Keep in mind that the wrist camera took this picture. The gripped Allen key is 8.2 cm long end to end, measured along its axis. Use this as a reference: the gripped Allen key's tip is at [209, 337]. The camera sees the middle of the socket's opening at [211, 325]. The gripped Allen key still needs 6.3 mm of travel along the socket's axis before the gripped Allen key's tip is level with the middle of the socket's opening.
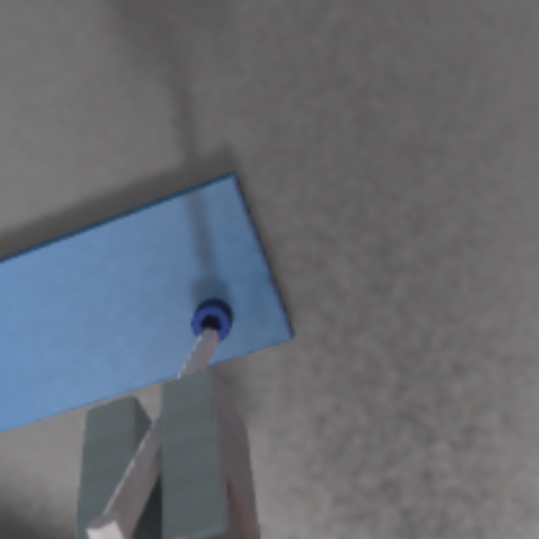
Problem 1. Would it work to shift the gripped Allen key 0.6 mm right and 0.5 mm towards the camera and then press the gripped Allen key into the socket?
No. That move goes the wrong way. Shift the gripped Allen key 0.6 mm left and 0.5 mm towards the camera. Then push it straight in.
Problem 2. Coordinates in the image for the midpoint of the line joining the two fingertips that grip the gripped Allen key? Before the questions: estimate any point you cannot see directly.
[167, 421]
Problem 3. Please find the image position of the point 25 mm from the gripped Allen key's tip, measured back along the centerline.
[189, 378]
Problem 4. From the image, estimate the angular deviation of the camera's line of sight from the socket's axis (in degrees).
18
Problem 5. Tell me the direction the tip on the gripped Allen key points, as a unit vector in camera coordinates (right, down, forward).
[0.19, -0.25, 0.95]
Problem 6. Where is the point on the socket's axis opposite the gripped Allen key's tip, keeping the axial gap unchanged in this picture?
[207, 334]
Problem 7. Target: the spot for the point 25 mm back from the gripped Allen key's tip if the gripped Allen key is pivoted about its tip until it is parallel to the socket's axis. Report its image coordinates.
[192, 382]
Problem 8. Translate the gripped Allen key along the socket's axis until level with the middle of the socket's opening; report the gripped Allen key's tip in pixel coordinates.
[212, 328]
